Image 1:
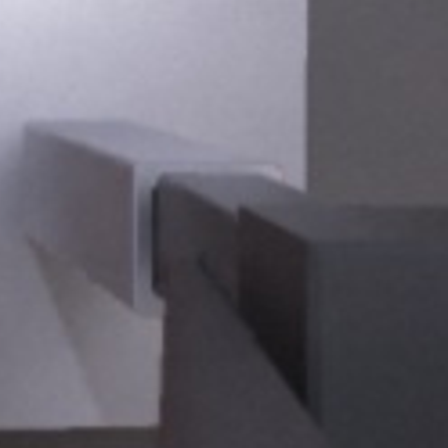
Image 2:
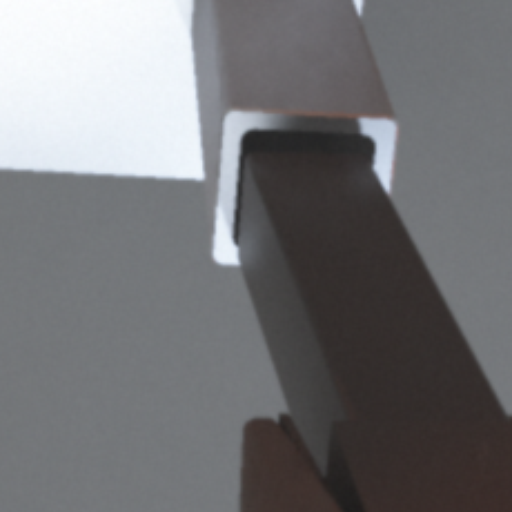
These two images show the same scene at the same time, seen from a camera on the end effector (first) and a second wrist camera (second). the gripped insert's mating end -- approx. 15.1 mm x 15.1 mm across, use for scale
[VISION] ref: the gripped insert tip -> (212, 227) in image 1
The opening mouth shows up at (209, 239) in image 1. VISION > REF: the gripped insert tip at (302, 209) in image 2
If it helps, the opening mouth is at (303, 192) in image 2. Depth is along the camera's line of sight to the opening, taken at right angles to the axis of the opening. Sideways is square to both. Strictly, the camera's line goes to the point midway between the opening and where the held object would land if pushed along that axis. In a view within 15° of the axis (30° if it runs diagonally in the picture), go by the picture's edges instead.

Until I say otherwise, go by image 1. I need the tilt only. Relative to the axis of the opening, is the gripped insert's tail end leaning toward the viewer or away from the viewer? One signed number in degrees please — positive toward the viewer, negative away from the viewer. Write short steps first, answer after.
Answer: If it were straight, the gripped insert would be seen about 19° from end-on
It's seen about 14° from end-on
Its tail end leans 19 - 14 = 5° toward the viewer, so its tip points away from the viewer
Final answer: 5
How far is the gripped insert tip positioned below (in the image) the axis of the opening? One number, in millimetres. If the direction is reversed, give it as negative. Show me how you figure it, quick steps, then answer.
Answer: Tip at (212, 227), opening at (209, 239)
Gap along the axis ≈ 1.0 mm
Pushed straight in, it lands at (209, 227)
Its miss has a component of 11.7 px toward the top of the picture
Scale that way ≈ 7.26 px/mm
Offset = 11.7 / 7.26 = 1.6 mm
Final answer: -1.6
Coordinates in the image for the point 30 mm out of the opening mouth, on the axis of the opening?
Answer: (286, 276)
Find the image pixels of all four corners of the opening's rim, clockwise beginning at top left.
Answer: (152, 180), (267, 180), (266, 298), (151, 300)
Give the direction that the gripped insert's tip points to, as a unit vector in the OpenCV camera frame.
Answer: [-0.03, 0.06, 1.00]
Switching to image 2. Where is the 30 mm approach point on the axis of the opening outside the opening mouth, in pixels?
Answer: (328, 312)
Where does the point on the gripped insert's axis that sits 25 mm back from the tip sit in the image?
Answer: (346, 310)
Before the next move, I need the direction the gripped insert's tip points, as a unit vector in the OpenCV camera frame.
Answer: [-0.02, -0.36, 0.93]
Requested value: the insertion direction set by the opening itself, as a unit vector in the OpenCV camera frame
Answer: [0.08, -0.35, 0.93]
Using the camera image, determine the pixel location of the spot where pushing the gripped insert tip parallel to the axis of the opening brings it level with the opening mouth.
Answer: (301, 205)
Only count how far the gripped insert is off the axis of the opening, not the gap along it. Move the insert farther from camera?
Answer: No
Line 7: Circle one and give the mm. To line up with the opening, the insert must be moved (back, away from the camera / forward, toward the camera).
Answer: Forward, toward the camera, 1.7 mm
